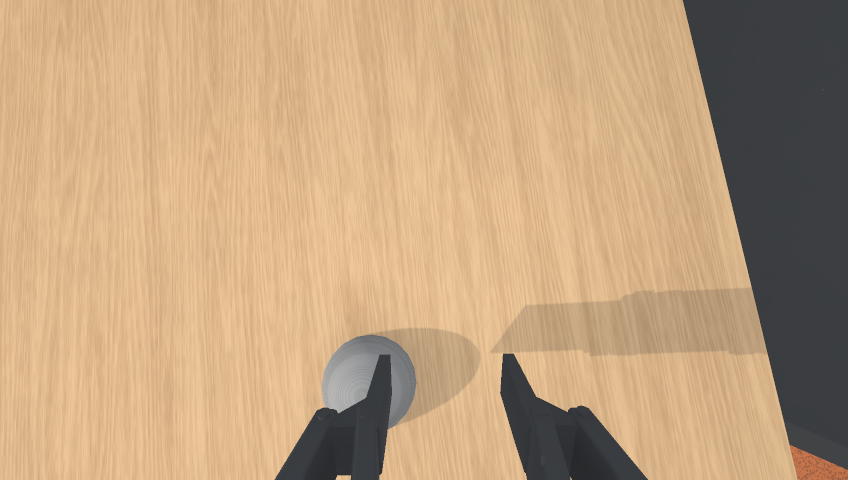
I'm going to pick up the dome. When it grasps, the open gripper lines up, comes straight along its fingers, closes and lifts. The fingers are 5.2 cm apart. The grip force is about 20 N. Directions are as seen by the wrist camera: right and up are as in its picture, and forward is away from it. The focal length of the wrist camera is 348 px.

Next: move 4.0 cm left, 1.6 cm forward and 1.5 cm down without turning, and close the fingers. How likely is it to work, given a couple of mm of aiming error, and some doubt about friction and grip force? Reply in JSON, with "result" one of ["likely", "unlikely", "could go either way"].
{"result": "could go either way"}

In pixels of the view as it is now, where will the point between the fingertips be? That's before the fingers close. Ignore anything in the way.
(367, 390)

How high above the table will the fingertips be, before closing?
1.3 cm
